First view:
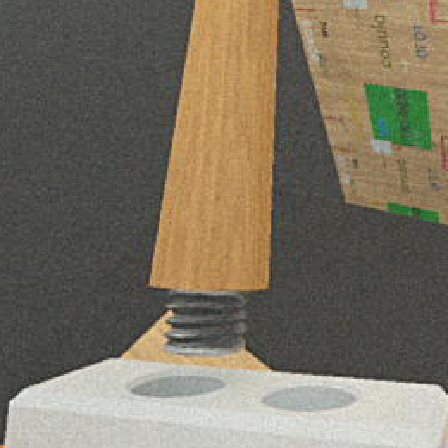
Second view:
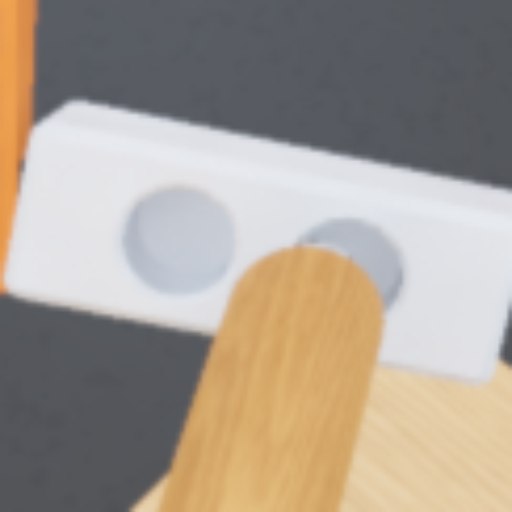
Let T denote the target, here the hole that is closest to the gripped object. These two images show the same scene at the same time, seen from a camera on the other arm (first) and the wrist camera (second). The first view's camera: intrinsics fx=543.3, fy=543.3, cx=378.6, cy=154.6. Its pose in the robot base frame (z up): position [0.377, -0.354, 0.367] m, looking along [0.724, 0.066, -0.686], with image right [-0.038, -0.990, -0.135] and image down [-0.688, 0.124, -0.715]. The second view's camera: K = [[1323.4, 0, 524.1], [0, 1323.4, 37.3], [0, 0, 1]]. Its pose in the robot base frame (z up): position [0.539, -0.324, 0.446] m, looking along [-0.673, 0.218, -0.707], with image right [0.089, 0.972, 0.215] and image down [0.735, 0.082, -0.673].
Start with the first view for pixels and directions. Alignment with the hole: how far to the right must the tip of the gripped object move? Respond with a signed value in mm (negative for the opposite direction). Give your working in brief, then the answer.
Tip at (204, 349), hole at (180, 382)
Gap along the axis ≈ 6.4 mm
Pushed straight in, it lands at (202, 383)
Its miss has a component of 22.2 px to the right
Scale that way ≈ 5.41 px/mm
Offset = 22.2 / 5.41 = 4.1 mm
Final answer: -4.1
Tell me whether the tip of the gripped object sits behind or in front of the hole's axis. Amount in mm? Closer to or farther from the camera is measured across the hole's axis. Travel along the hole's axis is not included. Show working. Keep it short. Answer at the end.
The first view: tip at (204, 349), hole at (180, 382)
The second view: tip at (314, 289), hole at (346, 277)
Let g be the gap along the axis, d the offset away from the first view's camera, and s the offset to the right in the first view
s ≈ 4.1 mm
In the first view it looks 5.7 mm out along the axis: 0.97 g + 0.26 d = 5.7
In the second view it looks 2.6 mm out along the axis: 0.32 g + 0.83 d + 0.45 s = 2.6
Solving: g = 6.3 mm, d = -1.5 mm
Final answer: 1.5 mm in front
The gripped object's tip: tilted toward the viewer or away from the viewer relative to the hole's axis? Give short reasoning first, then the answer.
If it were straight, the gripped object would be seen about 78° from end-on
It's seen about 80° from end-on
Its back end leans 80 - 78 = 2° away from the viewer, so its tip points toward the viewer
Final answer: Toward
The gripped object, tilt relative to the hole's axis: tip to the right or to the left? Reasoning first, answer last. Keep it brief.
Tip at (204, 349)
50 mm back along its center line: (228, 103)
If it were straight, that would be at (220, 100)
The difference has a component of 8.4 px to the right
At about 4.94 px/mm, that's 8.4 / 4.94 = 1.7 mm
Its back end leans asin(1.7 / 50) = 2° that way, so its tip points to the left
Final answer: Left
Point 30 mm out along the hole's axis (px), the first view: (190, 227)
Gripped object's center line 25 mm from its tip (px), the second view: (293, 360)
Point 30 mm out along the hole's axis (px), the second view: (331, 349)
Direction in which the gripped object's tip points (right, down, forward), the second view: [-0.04, -0.19, 0.98]
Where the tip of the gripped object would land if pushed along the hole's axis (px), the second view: (318, 275)
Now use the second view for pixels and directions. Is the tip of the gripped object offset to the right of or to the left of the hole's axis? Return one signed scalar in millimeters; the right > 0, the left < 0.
-4.4
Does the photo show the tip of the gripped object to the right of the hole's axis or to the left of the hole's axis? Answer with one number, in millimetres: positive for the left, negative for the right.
4.4
